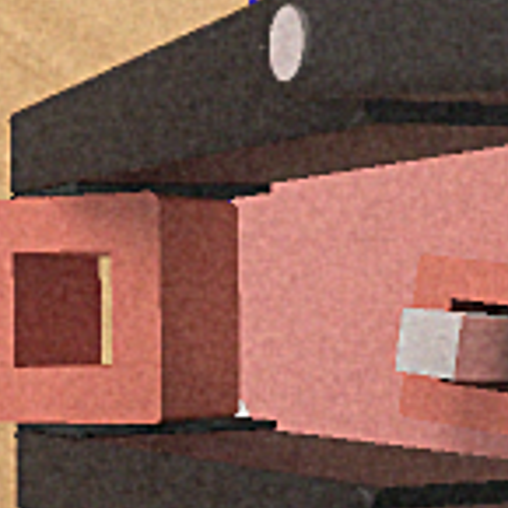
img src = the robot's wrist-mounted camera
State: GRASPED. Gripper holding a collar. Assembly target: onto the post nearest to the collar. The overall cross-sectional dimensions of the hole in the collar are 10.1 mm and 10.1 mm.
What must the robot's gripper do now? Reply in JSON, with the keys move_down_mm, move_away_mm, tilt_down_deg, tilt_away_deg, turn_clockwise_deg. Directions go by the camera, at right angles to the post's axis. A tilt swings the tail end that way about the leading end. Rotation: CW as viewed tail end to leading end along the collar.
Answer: {"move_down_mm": 1.8, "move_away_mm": -9.3, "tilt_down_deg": -2, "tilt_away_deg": 3, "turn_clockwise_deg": 8}

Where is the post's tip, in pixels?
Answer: (427, 343)

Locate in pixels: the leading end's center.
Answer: (147, 309)

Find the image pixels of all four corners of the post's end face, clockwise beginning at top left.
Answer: (402, 307), (461, 315), (453, 379), (394, 370)

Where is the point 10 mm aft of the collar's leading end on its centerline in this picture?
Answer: (91, 309)

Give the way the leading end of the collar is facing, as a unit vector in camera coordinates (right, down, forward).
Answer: [0.52, 0.02, 0.85]

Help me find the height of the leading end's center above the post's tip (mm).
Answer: 42.6 mm

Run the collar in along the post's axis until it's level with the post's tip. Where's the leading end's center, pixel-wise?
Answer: (352, 322)
